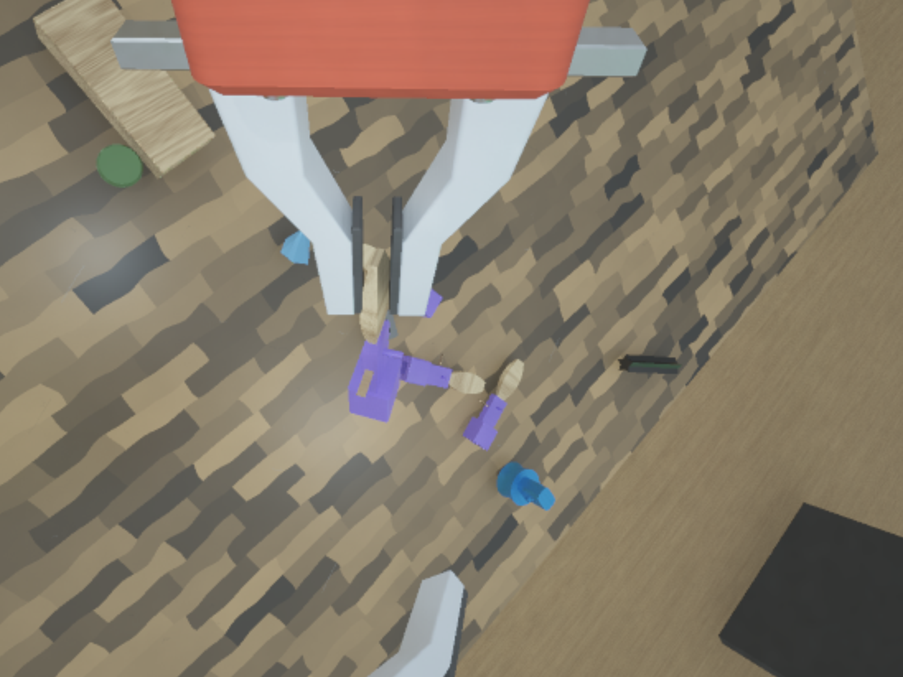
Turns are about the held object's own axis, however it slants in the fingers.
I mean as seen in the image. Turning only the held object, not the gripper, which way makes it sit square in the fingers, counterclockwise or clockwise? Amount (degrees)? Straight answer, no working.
Counterclockwise, 15.7 degrees
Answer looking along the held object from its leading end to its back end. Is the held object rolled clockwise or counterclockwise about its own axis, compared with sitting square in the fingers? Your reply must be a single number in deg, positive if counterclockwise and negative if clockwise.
+15.7
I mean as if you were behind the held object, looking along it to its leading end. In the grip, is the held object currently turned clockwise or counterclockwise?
Clockwise
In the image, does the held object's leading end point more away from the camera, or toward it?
Away
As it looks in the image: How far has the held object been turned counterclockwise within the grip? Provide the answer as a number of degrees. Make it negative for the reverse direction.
-15.7
